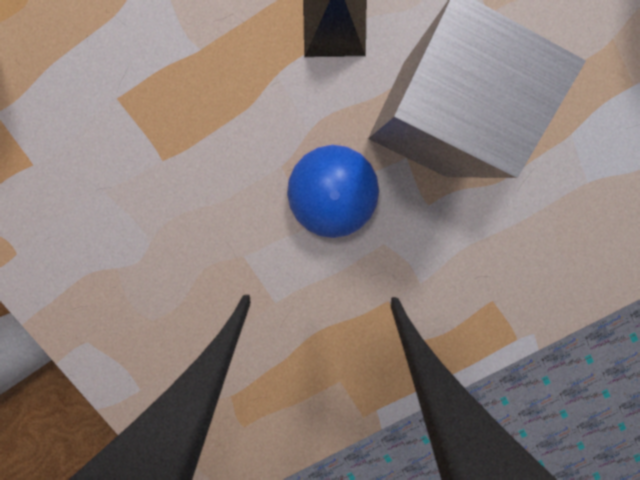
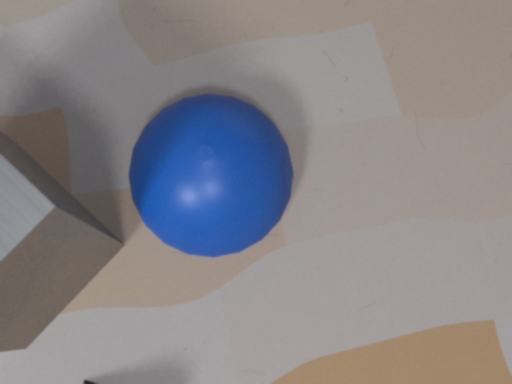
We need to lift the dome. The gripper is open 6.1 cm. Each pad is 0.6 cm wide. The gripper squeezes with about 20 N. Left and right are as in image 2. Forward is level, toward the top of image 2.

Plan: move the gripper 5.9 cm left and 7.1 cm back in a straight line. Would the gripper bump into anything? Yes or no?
No
